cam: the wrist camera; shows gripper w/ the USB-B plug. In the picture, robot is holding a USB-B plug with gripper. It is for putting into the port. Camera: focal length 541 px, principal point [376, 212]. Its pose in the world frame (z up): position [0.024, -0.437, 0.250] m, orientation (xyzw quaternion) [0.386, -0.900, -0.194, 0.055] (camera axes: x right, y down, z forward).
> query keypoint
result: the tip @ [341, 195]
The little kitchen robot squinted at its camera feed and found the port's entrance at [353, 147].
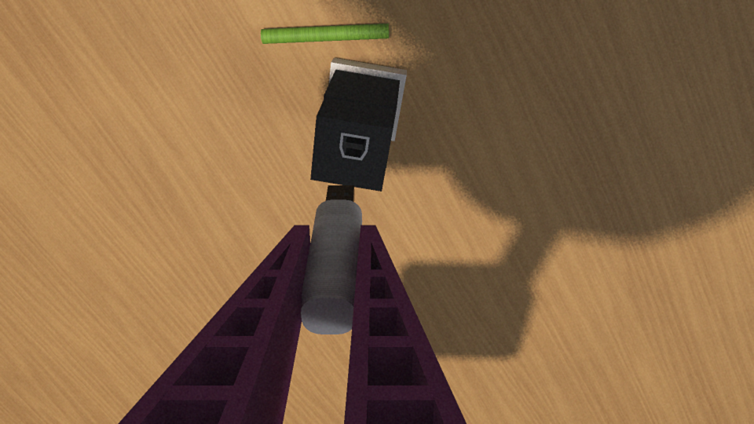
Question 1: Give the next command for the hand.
Swing the USB-B plug's tail end 4° to the left, pivoting on its tip. Turn it 8° clockwise, as seen from its tail end. Then guide it straight in.
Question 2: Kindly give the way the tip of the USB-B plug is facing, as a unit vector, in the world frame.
[0.15, -0.08, -0.99]
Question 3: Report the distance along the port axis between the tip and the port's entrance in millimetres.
34.9 mm
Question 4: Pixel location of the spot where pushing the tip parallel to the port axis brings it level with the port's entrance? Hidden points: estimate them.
[353, 147]
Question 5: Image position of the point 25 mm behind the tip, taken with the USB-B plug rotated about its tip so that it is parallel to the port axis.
[329, 241]
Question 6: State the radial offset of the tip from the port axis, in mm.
0.1 mm
